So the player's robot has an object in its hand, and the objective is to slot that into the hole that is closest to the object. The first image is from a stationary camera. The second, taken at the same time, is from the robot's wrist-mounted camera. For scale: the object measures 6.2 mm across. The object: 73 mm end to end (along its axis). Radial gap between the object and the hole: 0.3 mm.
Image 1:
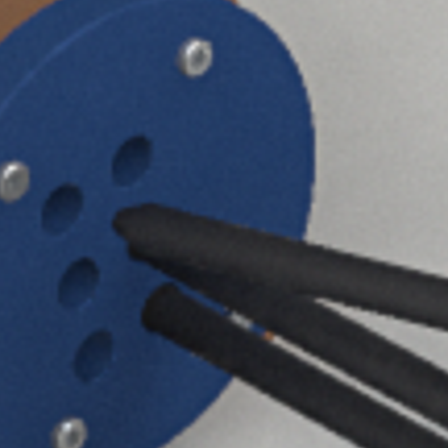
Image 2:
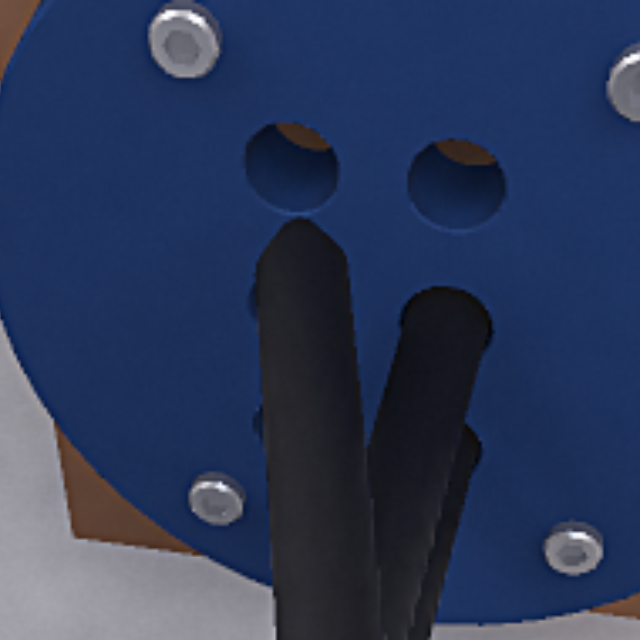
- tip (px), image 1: (118, 220)
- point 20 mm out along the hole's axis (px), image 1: (175, 272)
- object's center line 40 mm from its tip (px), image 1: (408, 294)
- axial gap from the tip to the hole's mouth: 7.6 mm
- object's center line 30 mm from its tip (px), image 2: (324, 561)
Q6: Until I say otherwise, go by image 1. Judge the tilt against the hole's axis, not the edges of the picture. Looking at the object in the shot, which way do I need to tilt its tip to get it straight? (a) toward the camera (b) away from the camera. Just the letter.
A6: b
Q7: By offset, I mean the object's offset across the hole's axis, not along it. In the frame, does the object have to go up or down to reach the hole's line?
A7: It has to go down in the frame.
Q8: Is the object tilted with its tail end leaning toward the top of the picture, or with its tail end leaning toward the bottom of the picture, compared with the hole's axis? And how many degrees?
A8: up, 12.5°
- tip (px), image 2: (298, 236)
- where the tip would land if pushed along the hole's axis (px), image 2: (323, 167)
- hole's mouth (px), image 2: (291, 170)
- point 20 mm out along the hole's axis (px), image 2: (221, 361)
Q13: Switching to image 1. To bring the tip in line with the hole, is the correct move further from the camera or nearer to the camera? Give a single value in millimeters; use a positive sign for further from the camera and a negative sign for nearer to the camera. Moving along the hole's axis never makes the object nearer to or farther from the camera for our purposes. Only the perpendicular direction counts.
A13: -1.0
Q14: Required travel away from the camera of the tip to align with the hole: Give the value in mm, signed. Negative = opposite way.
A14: -1.0
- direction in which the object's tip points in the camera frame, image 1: [-0.88, -0.25, 0.39]
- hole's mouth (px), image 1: (63, 210)
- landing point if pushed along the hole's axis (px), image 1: (76, 197)
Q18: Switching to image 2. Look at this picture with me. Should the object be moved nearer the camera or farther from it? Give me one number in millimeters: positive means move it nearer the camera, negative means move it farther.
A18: -1.2 mm
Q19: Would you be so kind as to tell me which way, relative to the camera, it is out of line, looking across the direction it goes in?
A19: Toward the camera
